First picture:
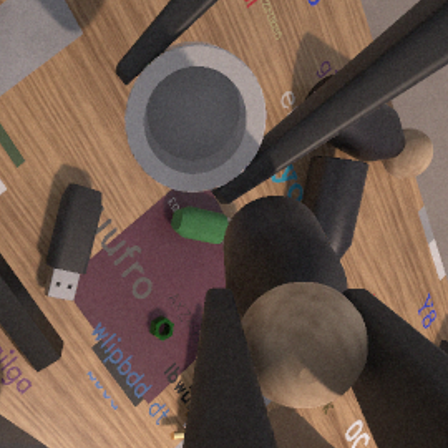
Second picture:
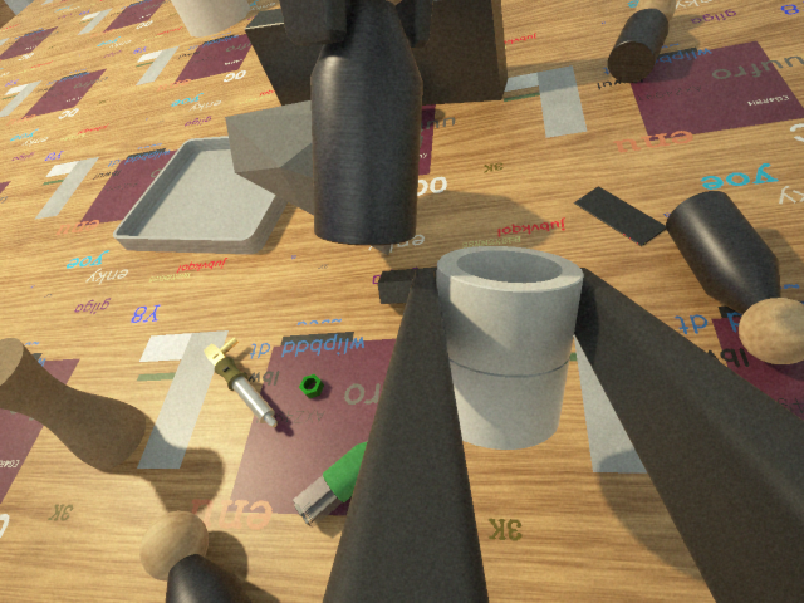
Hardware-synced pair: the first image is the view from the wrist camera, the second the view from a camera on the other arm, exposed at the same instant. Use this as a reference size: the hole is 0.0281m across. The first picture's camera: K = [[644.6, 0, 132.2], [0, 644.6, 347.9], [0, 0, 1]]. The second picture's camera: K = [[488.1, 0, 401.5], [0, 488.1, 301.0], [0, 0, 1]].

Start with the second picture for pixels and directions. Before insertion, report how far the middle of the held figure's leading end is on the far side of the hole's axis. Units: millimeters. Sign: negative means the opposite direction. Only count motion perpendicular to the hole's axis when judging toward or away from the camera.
+0.5
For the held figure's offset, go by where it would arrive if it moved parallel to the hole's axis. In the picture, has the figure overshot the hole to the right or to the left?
It has overshot to the left.
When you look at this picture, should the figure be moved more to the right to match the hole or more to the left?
right
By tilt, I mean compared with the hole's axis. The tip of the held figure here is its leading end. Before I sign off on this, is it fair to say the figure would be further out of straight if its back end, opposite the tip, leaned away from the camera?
Yes
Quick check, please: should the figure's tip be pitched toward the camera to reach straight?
No
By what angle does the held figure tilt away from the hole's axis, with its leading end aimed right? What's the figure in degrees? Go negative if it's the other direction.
-1
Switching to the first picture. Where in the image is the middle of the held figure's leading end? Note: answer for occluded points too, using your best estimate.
(271, 243)
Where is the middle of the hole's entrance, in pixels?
(194, 121)
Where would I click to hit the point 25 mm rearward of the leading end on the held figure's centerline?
(280, 273)
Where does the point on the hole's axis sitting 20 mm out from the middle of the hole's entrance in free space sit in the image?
(196, 132)
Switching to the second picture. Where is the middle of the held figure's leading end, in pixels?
(365, 234)
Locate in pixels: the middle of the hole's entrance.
(508, 265)
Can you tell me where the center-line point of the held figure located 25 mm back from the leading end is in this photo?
(366, 137)
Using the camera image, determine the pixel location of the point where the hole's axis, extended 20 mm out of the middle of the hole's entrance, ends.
(516, 190)
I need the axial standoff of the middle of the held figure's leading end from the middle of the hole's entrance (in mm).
7.1
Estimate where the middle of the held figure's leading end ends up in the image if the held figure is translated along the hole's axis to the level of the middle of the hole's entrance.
(365, 259)
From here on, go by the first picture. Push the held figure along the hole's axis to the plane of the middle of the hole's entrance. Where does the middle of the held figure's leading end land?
(268, 235)
